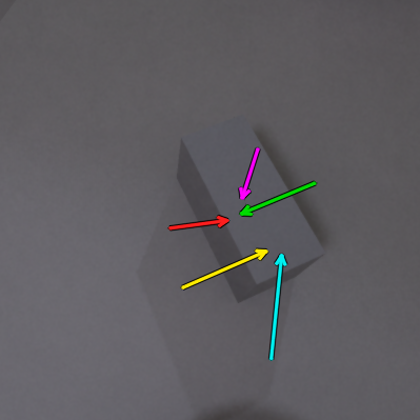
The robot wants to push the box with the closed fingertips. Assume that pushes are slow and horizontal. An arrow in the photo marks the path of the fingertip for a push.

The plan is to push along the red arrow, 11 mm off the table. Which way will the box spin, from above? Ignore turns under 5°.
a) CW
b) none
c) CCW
b
